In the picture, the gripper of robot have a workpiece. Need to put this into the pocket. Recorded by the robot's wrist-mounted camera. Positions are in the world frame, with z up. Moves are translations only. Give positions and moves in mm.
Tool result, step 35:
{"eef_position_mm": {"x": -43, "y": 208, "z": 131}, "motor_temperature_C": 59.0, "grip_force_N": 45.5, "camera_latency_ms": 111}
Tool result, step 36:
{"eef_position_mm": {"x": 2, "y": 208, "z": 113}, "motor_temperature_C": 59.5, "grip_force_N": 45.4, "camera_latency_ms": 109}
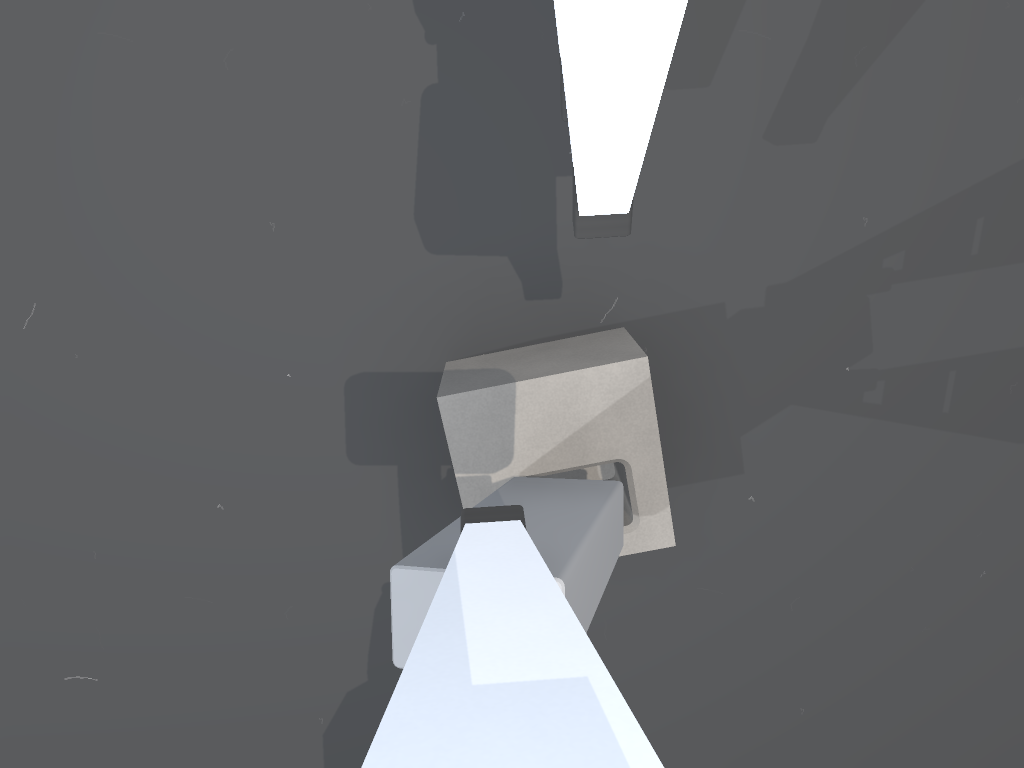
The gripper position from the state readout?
{"x": 2, "y": 208, "z": 113}
